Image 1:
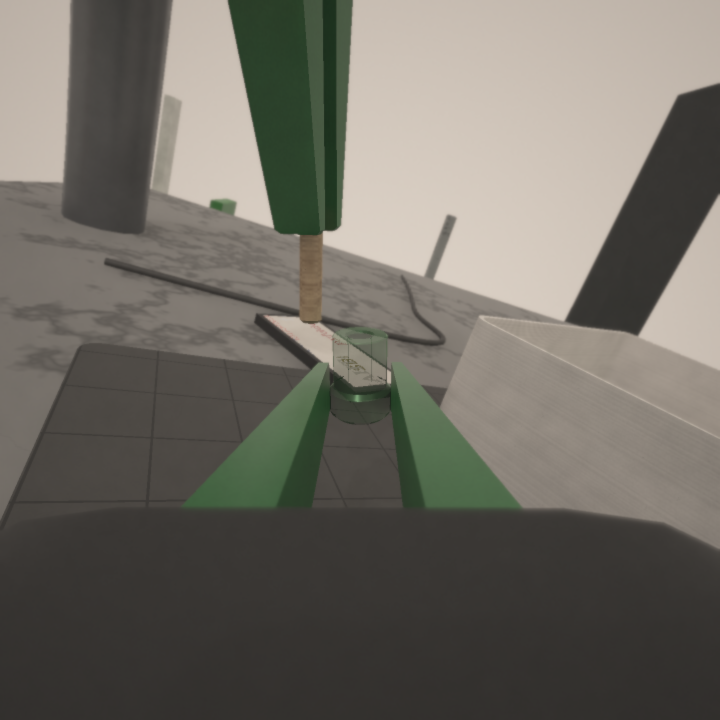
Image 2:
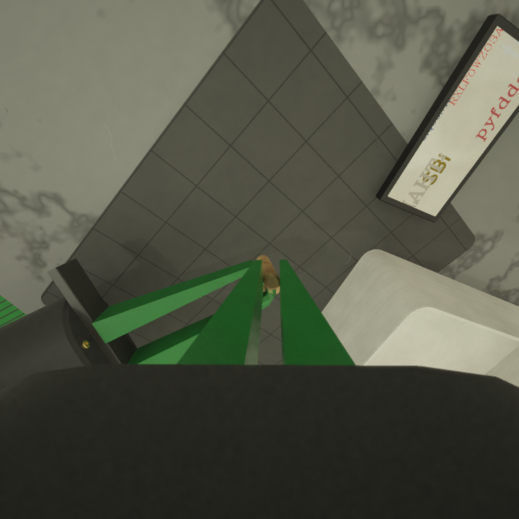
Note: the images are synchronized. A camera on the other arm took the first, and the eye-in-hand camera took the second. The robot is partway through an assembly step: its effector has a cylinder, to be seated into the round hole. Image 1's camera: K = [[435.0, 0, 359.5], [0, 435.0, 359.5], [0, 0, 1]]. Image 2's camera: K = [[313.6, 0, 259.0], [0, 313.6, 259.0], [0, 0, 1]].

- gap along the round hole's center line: 2 mm
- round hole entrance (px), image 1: (359, 334)
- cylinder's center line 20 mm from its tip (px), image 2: (267, 272)

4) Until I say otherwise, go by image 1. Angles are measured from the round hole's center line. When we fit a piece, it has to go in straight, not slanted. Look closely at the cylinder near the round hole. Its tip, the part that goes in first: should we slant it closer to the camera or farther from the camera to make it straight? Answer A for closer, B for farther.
B

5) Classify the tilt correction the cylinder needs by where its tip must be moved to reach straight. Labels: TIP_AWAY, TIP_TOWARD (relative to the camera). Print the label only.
TIP_AWAY
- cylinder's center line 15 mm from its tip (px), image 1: (310, 277)
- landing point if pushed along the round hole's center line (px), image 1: (310, 326)

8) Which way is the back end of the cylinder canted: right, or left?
It's canted right.
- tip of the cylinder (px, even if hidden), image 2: (262, 261)
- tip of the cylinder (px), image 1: (310, 322)
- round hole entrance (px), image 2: (260, 291)
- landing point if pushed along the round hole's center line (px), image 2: (262, 260)
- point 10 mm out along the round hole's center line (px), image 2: (260, 298)
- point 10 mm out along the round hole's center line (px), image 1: (359, 304)
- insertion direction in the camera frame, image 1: [0.01, 0.93, 0.36]

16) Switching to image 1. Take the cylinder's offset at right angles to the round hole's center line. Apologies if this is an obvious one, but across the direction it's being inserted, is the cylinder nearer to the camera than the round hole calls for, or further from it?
further
